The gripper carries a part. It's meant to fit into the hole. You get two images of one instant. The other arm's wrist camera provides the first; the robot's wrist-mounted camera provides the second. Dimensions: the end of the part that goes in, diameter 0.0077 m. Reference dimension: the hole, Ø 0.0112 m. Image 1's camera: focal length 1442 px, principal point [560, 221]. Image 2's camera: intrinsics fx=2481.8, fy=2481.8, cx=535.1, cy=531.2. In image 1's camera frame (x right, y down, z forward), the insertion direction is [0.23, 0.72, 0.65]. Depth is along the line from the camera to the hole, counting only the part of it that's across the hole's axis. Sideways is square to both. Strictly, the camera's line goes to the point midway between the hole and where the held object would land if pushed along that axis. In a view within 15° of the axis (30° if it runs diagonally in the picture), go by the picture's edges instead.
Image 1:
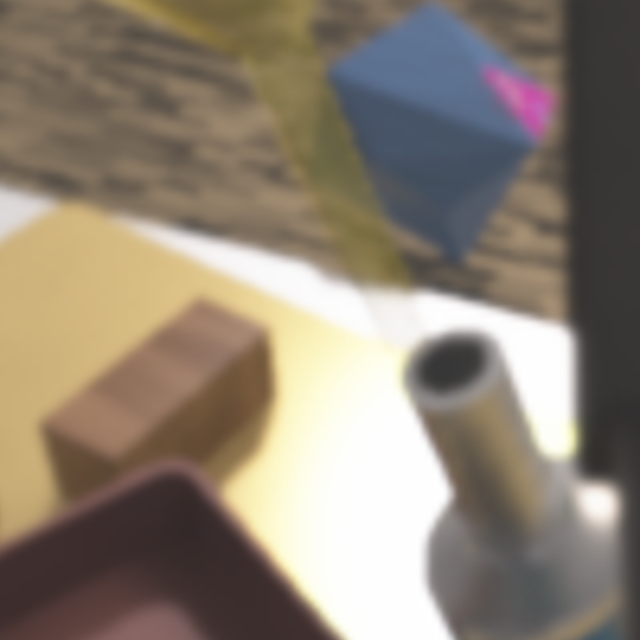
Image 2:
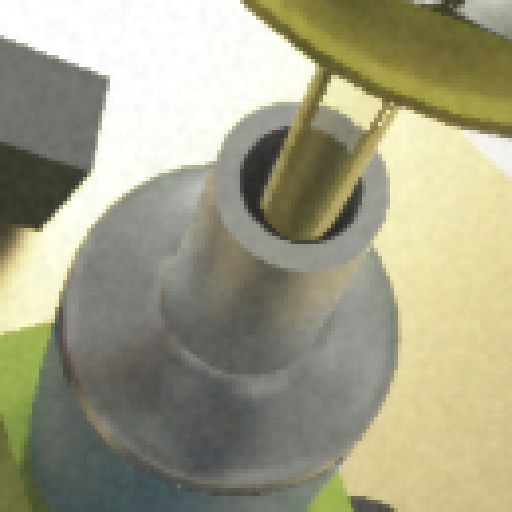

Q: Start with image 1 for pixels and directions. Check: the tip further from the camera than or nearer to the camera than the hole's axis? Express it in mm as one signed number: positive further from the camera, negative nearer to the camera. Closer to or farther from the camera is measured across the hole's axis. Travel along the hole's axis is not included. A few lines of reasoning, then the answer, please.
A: Image 1: tip at [405, 338], hole at [451, 364]
Image 2: tip at [299, 205], hole at [301, 184]
Let g be the gap along the axis, d the offset away from image 1's camera, and s the offset to the right in image 1
s ≈ -4.2 mm
In image 1 it looks 5.4 mm out along the axis: 0.72 g + 0.7 d + 0.01 s = 5.4
In image 2 it looks 0.5 mm across the axis (right is positive): -0.64 d + 0.77 s = 0.5
Solving: g = 13.2 mm, d = -5.8 mm
=> -5.8
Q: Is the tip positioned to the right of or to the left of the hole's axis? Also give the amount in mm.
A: 4.2 mm left
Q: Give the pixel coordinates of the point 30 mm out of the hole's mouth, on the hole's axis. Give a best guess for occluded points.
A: [384, 206]
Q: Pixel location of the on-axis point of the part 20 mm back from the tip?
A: [356, 227]
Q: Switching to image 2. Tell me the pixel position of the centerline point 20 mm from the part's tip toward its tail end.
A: [343, 116]
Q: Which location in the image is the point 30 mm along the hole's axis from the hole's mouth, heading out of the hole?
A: [367, 52]
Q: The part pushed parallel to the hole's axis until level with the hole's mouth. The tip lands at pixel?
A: [273, 255]
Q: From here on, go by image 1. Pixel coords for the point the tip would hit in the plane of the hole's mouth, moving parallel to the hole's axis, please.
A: [435, 404]
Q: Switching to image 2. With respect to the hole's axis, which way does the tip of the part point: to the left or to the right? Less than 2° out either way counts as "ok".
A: ok
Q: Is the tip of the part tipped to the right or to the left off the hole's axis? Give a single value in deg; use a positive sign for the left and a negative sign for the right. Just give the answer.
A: 0
